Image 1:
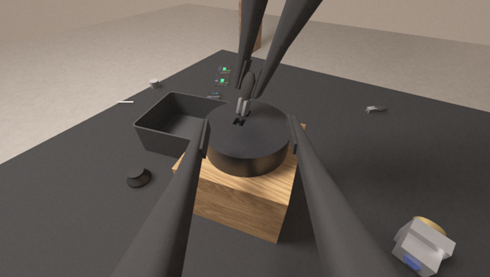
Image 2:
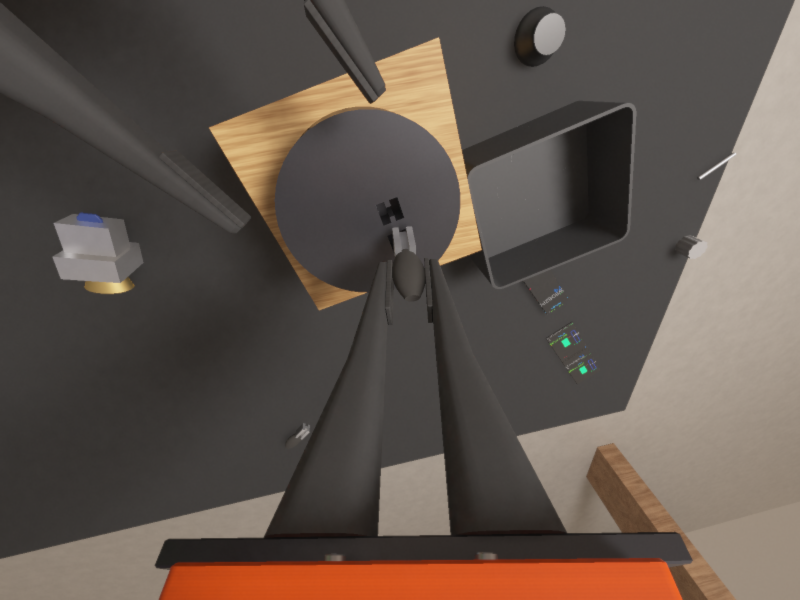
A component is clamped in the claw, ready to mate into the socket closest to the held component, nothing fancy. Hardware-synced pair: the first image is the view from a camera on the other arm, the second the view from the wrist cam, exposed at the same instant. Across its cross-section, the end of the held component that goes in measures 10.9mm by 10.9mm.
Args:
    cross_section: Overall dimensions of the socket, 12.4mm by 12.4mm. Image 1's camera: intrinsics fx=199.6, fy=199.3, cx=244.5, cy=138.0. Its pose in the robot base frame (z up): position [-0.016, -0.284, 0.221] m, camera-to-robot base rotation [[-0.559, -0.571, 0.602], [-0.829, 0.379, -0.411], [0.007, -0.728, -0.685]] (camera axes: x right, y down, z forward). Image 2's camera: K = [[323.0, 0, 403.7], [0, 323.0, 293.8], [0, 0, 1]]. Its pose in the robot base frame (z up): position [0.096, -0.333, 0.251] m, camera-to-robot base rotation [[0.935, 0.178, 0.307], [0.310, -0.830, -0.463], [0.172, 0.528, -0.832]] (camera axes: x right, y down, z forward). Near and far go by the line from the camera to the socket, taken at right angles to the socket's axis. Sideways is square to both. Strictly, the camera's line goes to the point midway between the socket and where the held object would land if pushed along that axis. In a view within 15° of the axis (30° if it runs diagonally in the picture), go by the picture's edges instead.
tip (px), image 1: (242, 113)
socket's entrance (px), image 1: (244, 112)
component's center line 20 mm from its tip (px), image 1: (245, 97)
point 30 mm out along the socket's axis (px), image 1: (245, 90)
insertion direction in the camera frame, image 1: [-0.01, 0.73, 0.69]
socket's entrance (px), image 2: (400, 241)
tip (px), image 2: (402, 234)
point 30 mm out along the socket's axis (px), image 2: (410, 264)
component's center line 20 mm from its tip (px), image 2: (406, 257)
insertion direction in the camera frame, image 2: [-0.17, -0.53, 0.83]
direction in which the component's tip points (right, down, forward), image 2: [-0.10, -0.72, 0.68]
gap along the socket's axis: 2 mm
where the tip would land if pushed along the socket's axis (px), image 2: (401, 233)
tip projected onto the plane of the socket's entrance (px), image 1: (242, 114)
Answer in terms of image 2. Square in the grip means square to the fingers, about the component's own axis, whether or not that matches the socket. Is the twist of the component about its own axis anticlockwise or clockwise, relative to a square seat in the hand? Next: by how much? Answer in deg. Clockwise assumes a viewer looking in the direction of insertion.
clockwise, 3°
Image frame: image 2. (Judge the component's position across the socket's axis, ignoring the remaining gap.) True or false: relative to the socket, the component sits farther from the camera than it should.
False
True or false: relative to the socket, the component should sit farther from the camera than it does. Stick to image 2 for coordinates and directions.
True
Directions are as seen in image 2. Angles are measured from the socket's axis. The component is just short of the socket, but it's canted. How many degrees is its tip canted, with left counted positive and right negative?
-9°
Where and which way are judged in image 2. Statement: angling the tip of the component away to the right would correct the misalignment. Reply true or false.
false
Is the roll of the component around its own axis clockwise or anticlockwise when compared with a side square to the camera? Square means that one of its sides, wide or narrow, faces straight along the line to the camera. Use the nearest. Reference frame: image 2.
clockwise
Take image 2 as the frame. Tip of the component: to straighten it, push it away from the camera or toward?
Away
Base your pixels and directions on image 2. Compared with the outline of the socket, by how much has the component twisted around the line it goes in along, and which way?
Clockwise, 15°.
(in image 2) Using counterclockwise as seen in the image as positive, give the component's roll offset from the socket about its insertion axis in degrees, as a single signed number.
-15
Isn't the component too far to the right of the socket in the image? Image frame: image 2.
Yes
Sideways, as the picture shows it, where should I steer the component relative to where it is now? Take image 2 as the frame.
Further left
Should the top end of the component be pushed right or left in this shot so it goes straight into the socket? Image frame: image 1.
Left.
